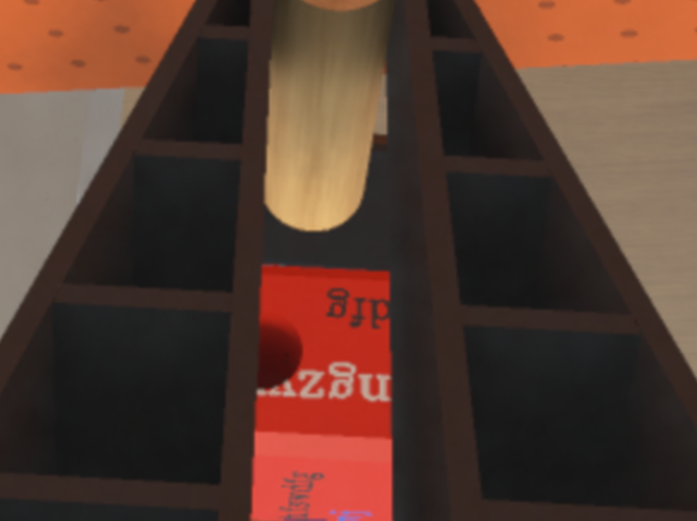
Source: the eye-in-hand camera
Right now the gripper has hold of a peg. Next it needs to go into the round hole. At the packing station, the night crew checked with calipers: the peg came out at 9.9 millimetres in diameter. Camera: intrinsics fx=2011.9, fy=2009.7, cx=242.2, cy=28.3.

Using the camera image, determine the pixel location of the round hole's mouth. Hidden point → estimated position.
x=260, y=349
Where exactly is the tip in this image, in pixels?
x=312, y=183
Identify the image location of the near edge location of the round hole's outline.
x=256, y=389
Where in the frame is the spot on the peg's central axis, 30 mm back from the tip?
x=330, y=28
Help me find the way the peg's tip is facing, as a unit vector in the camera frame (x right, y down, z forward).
[-0.02, 0.49, 0.87]
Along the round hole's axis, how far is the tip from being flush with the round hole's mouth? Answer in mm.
60.0 mm
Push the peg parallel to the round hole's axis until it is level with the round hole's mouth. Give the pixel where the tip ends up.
x=288, y=394
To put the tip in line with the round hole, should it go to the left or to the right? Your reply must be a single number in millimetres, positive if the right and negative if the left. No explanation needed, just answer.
-3.9
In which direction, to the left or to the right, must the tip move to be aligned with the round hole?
Left
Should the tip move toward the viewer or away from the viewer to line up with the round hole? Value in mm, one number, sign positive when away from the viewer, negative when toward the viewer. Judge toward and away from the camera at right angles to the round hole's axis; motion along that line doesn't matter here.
5.4
